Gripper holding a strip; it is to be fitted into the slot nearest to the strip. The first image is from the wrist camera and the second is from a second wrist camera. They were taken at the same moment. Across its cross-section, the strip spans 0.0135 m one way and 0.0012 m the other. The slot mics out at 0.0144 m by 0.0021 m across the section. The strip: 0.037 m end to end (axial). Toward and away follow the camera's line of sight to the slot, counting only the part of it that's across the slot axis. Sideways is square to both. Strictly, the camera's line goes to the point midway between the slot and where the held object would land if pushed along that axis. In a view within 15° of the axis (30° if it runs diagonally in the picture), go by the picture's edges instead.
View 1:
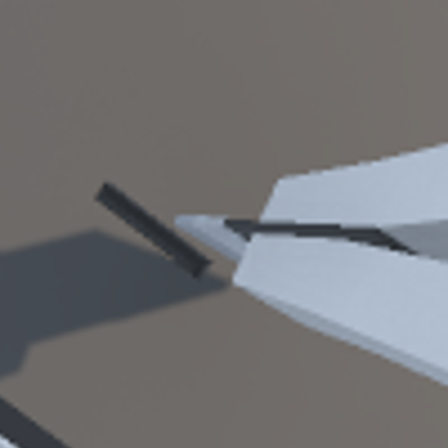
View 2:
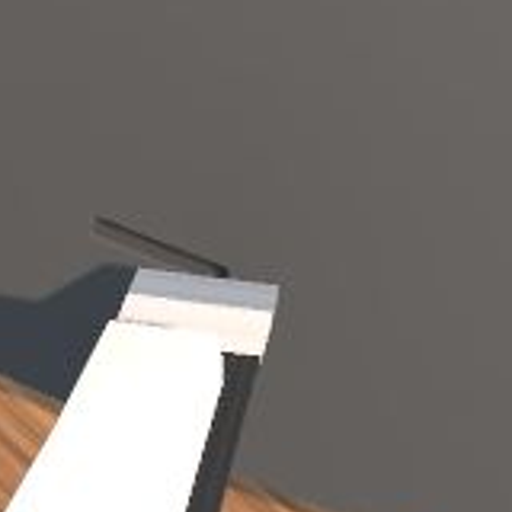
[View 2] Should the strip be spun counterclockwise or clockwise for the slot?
Clockwise
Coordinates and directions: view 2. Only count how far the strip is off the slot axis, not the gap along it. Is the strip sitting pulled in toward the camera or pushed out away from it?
Pulled in toward the camera, 4.4 mm.
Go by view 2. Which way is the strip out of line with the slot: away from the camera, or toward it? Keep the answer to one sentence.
It is out of line toward the camera.
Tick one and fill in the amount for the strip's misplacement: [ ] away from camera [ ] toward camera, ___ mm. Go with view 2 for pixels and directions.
Toward camera, 4.4 mm
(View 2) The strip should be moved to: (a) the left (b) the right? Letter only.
a
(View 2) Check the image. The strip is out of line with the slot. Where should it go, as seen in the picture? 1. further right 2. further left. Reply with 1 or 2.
2
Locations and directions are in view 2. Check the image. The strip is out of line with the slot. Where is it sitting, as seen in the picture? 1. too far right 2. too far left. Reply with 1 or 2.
1
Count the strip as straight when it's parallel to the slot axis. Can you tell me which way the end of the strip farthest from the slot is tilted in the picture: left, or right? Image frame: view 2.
Right
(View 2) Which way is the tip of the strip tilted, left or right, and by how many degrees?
Left, 11 degrees
